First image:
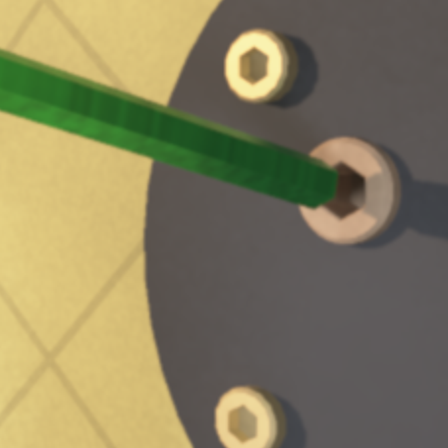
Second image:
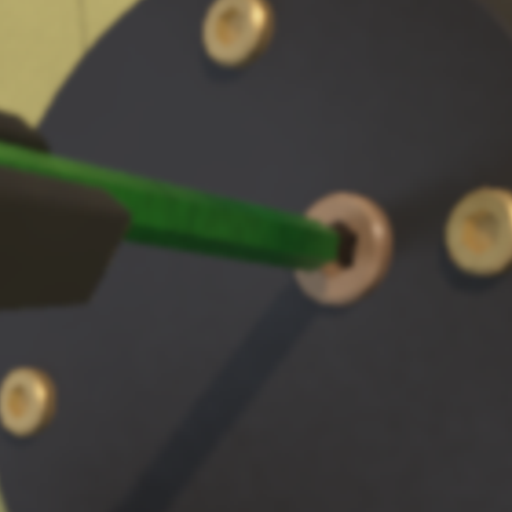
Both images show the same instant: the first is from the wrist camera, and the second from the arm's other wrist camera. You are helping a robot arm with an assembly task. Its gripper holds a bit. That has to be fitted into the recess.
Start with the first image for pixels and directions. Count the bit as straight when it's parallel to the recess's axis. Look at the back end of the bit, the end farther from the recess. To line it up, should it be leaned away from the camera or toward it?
Toward it
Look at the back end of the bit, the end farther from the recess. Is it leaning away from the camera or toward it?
Away
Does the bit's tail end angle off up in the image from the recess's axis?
Yes
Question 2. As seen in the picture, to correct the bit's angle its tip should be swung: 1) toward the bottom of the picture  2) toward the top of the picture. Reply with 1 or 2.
2
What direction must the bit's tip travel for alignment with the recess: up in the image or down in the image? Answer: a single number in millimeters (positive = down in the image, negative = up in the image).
0.5
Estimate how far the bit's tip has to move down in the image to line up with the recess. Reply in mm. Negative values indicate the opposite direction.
0.5
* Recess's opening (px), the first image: (341, 191)
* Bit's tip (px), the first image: (320, 185)
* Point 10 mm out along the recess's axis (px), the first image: (270, 194)
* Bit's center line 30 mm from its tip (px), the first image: (39, 92)
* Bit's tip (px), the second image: (316, 246)
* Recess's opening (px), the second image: (333, 248)
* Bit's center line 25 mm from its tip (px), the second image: (163, 215)
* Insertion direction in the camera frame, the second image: [0.76, 0.04, 0.65]
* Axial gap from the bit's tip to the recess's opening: 2.9 mm
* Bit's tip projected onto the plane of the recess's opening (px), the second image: (339, 250)
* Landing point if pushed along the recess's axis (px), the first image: (339, 184)
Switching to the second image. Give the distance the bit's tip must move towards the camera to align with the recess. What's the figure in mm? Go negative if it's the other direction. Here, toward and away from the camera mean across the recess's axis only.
-0.5
